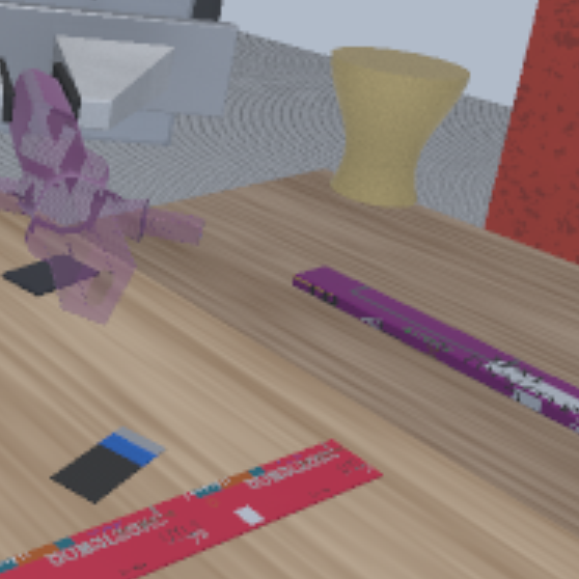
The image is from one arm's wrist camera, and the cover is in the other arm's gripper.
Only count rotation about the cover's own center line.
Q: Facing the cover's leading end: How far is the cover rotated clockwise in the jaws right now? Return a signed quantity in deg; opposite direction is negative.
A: +19
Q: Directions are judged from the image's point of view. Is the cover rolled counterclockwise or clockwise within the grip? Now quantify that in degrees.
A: clockwise, 19°
